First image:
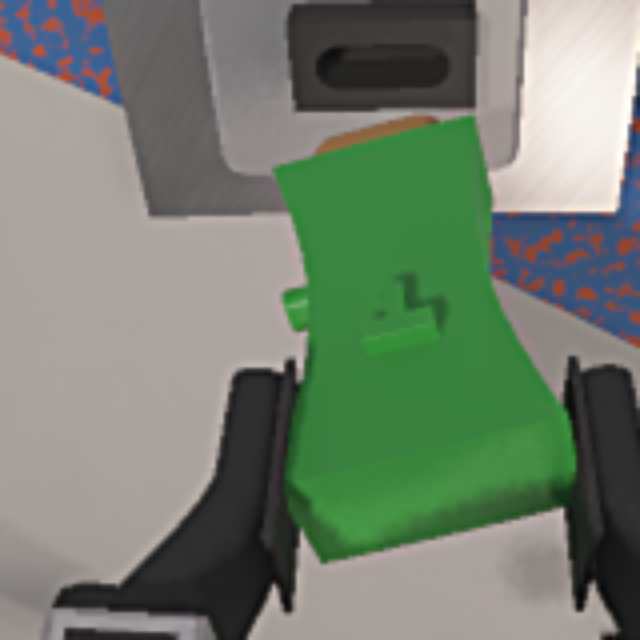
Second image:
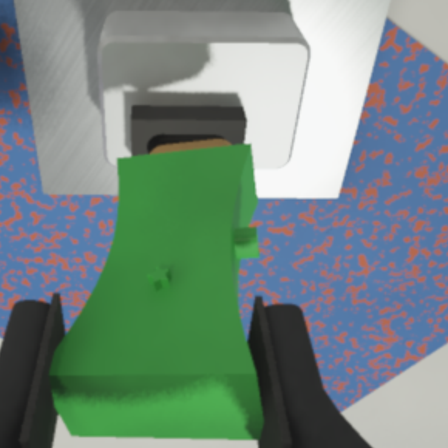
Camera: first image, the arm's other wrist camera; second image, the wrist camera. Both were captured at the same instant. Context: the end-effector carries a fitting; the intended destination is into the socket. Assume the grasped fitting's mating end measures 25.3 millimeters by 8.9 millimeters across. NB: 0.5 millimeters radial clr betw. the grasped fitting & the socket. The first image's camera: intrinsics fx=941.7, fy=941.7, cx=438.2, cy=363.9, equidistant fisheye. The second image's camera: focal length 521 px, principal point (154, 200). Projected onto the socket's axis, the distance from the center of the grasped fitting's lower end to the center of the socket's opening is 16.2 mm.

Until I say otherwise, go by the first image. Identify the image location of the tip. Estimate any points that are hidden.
(379, 143)
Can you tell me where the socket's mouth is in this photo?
(382, 67)
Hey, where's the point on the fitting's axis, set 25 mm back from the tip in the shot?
(391, 223)
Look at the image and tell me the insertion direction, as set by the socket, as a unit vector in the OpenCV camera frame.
[-0.01, -0.72, 0.69]
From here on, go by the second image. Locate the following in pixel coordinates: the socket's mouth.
(187, 147)
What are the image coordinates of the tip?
(191, 154)
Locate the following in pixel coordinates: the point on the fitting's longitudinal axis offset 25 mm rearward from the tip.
(184, 207)
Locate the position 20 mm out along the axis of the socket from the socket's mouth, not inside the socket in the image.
(190, 183)
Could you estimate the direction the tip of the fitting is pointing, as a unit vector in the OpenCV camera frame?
[0.14, -0.60, 0.79]
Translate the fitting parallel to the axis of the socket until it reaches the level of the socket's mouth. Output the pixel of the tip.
(189, 127)
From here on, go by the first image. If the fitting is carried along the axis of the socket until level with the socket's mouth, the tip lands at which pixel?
(382, 99)
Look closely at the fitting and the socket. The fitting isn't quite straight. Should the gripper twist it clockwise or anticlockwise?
clockwise
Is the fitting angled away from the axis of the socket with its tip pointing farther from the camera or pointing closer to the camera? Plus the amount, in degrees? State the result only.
1.1 deg farther
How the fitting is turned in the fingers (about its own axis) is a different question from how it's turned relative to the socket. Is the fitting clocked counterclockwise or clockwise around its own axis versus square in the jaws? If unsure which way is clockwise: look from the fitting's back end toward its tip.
counterclockwise
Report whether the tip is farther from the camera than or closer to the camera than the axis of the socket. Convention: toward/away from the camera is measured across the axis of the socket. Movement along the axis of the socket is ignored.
farther
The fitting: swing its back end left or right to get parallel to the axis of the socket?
left
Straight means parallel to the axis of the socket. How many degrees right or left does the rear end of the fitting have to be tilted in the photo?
7.0° left.
